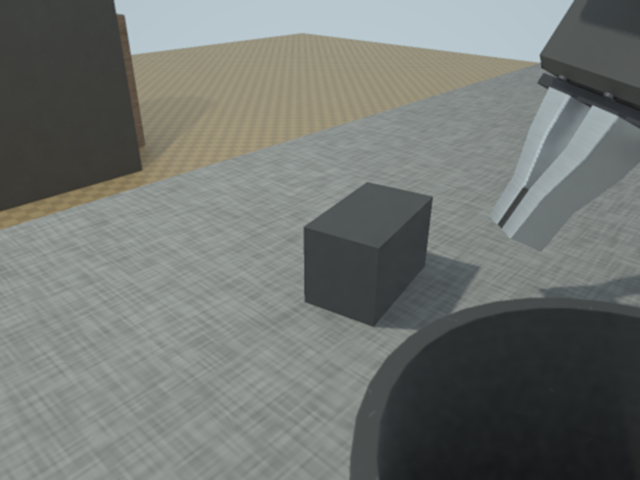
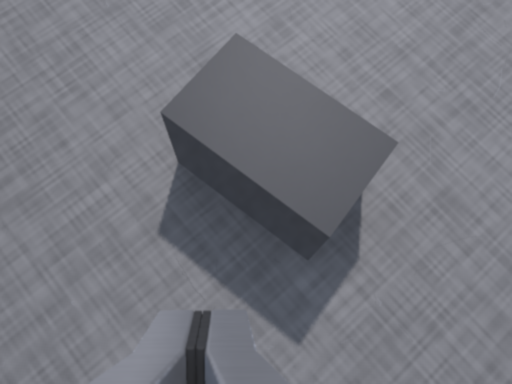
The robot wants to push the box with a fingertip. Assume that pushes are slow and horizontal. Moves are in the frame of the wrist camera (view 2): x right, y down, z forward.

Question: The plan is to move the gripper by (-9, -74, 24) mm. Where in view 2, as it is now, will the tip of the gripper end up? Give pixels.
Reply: (185, 95)

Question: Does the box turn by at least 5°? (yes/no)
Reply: yes

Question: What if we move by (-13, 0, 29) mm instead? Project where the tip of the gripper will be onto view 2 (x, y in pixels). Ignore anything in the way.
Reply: (176, 312)
